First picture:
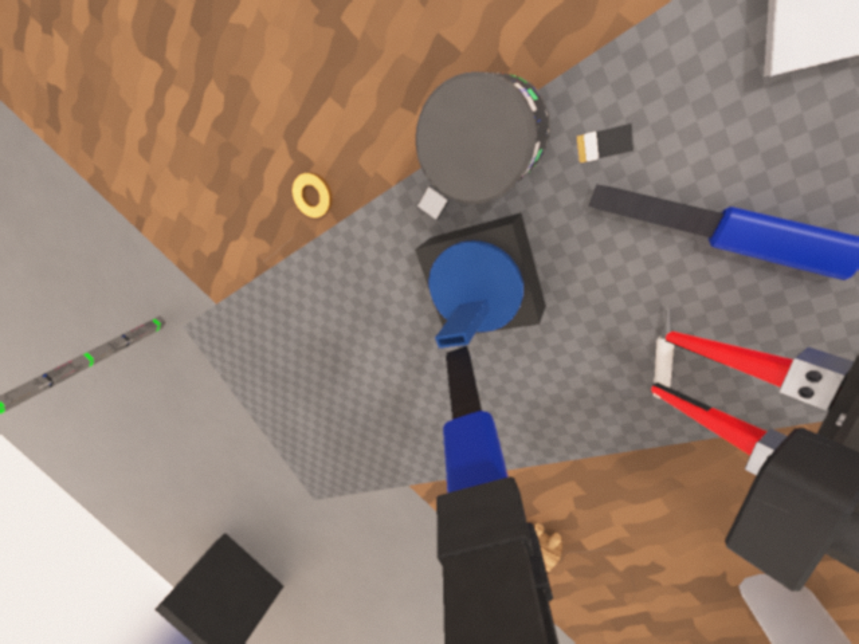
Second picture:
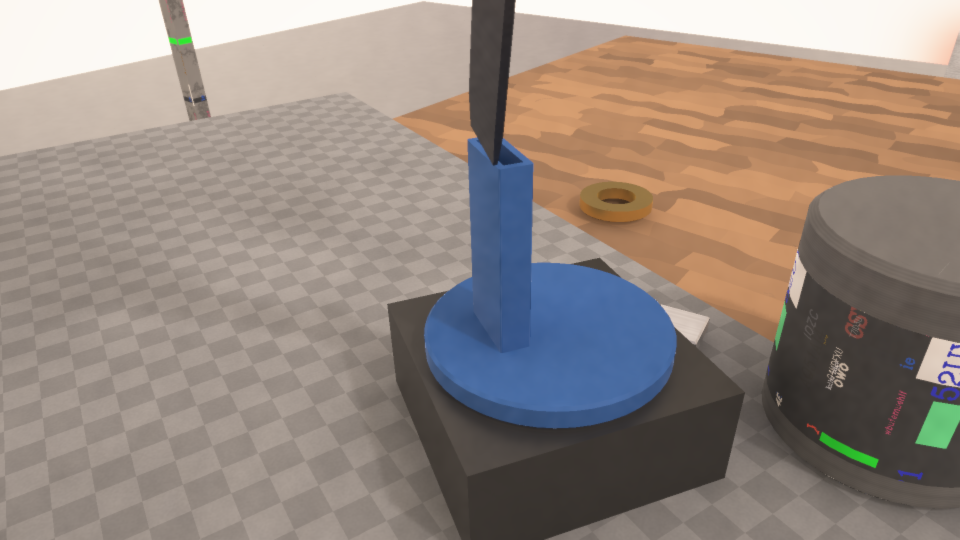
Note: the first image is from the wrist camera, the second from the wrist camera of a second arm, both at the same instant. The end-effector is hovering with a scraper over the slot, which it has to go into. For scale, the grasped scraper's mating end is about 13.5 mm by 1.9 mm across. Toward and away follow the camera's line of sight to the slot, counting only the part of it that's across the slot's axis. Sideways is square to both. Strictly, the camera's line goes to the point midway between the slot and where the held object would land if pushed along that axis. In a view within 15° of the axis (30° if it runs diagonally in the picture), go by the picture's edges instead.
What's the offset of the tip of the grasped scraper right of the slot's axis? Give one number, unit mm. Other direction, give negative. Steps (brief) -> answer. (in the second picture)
Leading end at x=483, y=144, slot at x=498, y=150
Gap along the axis ≈ 3.0 mm
Pushed straight in, it lands at x=484, y=158
Its miss has a component of 14.9 px left
Scale that way ≈ 4.8 px/mm
Offset = 14.9 / 4.8 = 3.1 mm
Answer: -3.1
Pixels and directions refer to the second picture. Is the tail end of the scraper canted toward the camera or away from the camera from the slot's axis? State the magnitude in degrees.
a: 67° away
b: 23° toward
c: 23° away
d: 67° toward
b
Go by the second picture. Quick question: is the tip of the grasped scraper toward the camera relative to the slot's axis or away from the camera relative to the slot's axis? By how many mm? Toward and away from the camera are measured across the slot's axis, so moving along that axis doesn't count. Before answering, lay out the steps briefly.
The second picture: leading end at x=483, y=144, slot at x=498, y=150
The first picture: leading end at x=456, y=349, slot at x=451, y=340
Let g be the gap along the axis, d the offset away from the second picture's camera, and s the offset to the right in the second picture
s ≈ -3.1 mm
In the second picture it looks 1.3 mm out along the axis: 0.94 g + 0.35 d = 1.3
In the first picture it looks 5.2 mm across the axis (right is positive): -0.89 d - 0.46 s = 5.2
Solving: g = 3.0 mm, d = -4.2 mm
Answer: toward, 4.2 mm
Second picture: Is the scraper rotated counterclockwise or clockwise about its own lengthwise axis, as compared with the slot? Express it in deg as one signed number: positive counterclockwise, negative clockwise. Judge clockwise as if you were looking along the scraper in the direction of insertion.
1
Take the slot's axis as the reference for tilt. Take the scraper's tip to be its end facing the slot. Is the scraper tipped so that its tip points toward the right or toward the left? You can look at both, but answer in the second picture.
Its tip points toward the left.
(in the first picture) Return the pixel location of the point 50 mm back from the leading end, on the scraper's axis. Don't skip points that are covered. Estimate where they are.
x=465, y=401
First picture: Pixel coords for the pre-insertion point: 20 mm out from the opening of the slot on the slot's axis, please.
x=439, y=358
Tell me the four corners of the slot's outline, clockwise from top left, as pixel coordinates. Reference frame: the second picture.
x=476, y=140, x=494, y=137, x=523, y=162, x=503, y=165
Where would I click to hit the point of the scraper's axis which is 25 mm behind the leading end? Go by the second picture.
x=490, y=36
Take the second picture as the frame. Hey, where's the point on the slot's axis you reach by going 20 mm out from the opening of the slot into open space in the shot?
x=497, y=53
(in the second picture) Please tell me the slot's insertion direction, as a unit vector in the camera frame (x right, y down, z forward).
[0.03, 0.85, 0.52]
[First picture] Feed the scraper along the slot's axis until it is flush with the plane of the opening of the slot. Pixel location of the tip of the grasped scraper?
x=458, y=346
